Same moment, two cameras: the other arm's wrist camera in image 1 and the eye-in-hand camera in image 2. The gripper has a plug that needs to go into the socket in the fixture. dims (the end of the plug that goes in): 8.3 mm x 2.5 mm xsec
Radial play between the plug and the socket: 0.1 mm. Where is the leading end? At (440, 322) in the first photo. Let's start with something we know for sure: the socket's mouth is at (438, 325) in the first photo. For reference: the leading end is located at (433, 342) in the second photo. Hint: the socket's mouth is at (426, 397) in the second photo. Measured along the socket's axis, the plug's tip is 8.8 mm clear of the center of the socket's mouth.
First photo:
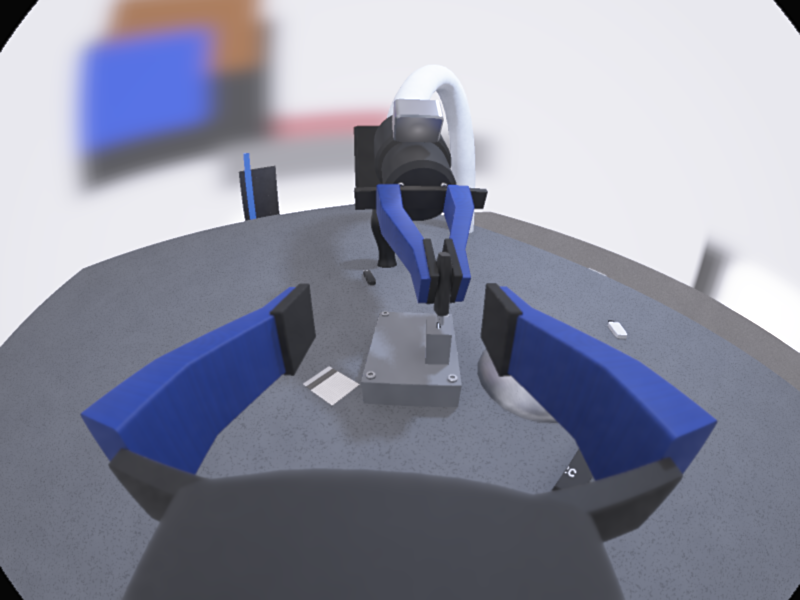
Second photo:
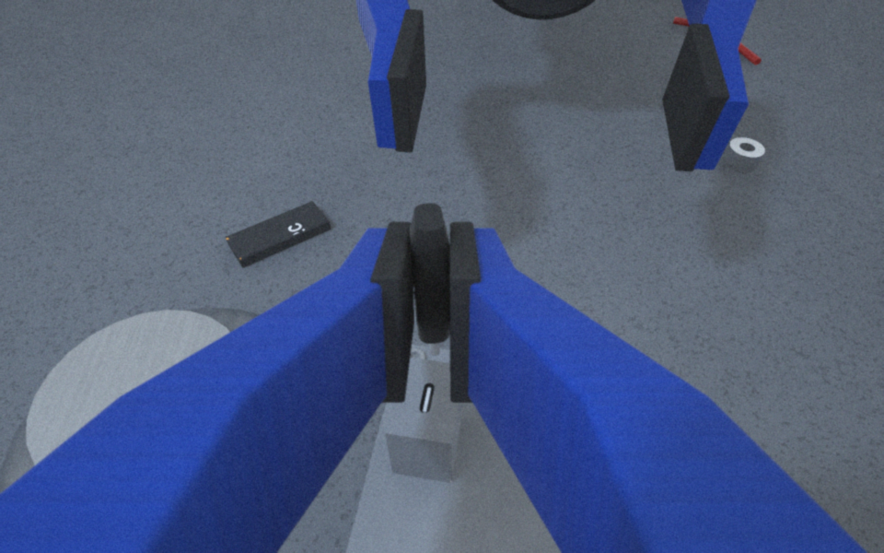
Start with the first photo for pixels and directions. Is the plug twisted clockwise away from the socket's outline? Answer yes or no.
No

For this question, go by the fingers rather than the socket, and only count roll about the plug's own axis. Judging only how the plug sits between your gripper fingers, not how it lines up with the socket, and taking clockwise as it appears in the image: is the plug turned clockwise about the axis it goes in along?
No

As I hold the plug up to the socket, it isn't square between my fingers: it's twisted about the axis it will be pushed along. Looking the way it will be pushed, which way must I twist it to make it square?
Clockwise

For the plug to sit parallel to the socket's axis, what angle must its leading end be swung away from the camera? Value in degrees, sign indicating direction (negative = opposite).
0.9

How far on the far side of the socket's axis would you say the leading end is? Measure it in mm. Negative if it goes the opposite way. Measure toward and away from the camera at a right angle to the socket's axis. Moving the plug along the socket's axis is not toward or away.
-11
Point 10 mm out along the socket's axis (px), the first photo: (439, 311)
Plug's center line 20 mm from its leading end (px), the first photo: (442, 292)
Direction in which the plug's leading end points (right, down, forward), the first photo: [0.00, 0.88, 0.47]
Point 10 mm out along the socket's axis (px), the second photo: (425, 376)
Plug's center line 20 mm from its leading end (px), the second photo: (431, 292)
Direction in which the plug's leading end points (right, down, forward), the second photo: [0.00, 0.66, 0.75]
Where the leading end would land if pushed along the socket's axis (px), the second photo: (433, 361)
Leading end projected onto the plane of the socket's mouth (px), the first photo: (439, 334)
